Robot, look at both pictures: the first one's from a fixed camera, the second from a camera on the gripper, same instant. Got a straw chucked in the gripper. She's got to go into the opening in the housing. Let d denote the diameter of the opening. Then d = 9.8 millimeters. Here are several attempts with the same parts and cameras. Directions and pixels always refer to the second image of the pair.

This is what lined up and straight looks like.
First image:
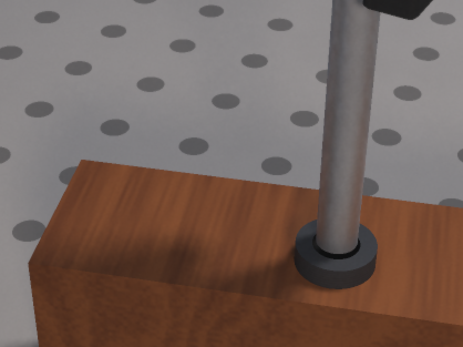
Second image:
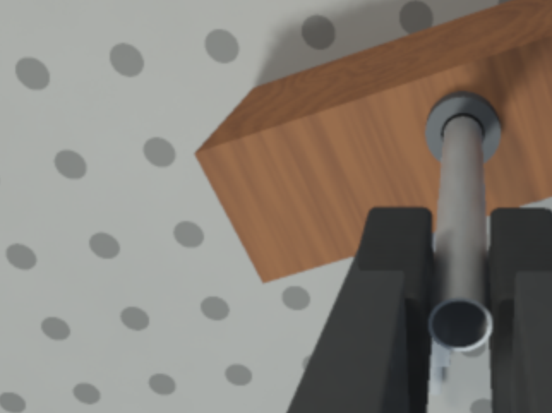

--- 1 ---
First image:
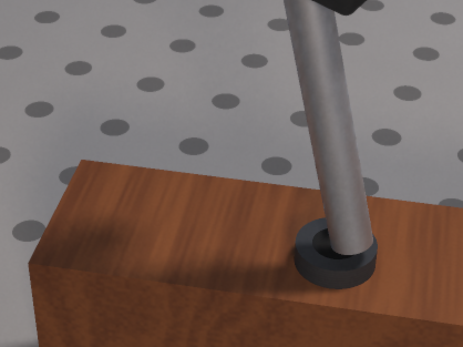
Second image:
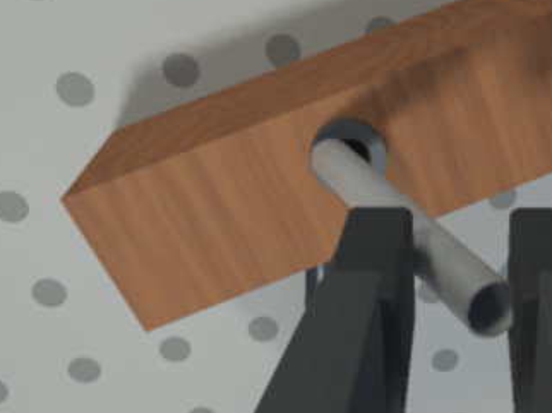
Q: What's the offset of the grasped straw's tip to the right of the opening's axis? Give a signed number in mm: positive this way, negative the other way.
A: -3.8
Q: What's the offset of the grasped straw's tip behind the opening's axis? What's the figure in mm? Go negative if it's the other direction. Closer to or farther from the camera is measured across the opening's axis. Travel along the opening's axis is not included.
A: -2.1
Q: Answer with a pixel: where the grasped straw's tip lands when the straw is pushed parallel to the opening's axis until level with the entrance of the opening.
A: [330, 153]

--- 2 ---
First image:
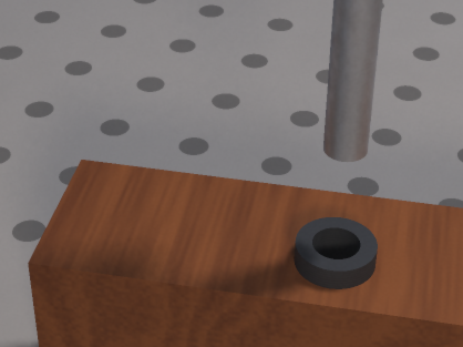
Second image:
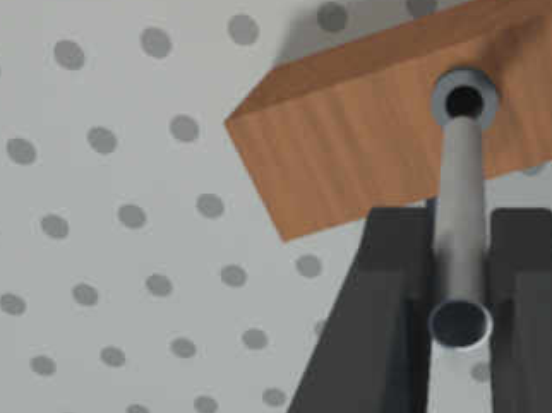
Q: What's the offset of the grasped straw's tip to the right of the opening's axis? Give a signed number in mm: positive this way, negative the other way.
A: -0.2
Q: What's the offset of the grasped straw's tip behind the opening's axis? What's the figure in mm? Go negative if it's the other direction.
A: 0.0
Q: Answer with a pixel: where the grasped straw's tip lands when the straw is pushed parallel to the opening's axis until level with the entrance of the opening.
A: [463, 104]
